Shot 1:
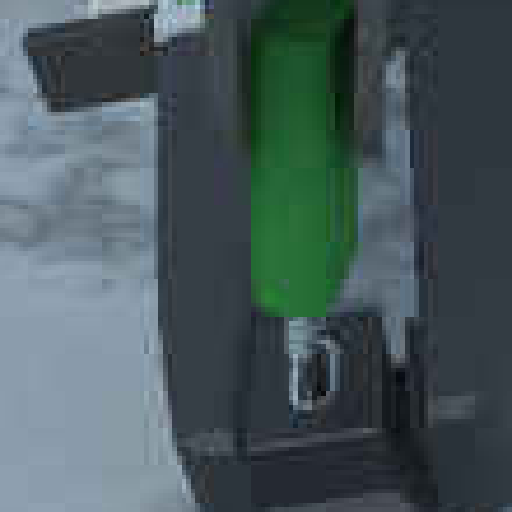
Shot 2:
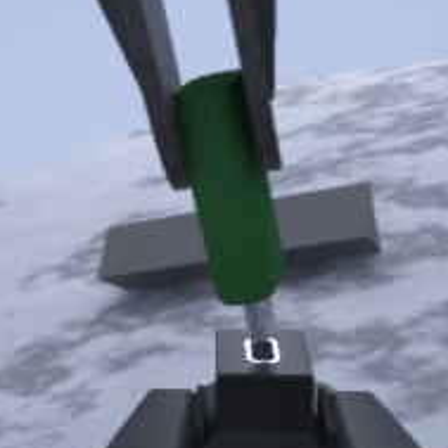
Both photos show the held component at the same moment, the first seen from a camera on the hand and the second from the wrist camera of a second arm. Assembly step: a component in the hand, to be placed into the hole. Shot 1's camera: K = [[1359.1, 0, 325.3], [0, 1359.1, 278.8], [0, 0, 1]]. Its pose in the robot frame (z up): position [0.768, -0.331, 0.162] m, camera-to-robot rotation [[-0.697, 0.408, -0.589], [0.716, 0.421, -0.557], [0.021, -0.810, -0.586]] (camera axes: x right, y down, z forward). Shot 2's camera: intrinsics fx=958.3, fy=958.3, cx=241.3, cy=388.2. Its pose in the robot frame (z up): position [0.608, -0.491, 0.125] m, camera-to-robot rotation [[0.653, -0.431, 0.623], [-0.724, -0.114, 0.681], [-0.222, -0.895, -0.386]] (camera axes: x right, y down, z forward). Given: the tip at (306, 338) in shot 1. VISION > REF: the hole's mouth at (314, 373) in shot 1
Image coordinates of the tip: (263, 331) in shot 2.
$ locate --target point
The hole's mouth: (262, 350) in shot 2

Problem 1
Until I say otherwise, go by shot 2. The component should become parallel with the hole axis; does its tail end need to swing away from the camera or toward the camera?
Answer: Away
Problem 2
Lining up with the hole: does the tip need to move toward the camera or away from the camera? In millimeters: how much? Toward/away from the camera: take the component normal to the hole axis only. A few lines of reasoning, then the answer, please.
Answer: Shot 2: tip at (263, 331), hole at (262, 350)
Shot 1: tip at (306, 338), hole at (314, 373)
Let g be the gap along the axis, d the offset away from shot 2's camera, and s the offset to the right in shot 2
s ≈ 0.1 mm
In shot 2 it looks 2.5 mm out along the axis: 0.94 g + 0.34 d = 2.5
In shot 1 it looks 3.4 mm out along the axis: 0.78 g - 0.61 d + 0.16 s = 3.4
Solving: g = 3.2 mm, d = -1.5 mm
Answer: Away, 1.5 mm
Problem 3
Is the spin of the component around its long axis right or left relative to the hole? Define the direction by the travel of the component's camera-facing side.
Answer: Left
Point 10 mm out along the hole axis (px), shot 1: (289, 292)
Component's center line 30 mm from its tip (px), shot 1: (306, 48)
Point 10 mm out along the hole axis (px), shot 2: (264, 280)
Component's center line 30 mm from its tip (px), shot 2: (215, 111)
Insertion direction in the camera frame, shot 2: [-0.02, 0.93, 0.38]
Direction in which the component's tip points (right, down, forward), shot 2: [0.21, 0.88, 0.43]
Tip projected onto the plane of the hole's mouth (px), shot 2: (262, 354)
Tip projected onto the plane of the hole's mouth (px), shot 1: (314, 363)
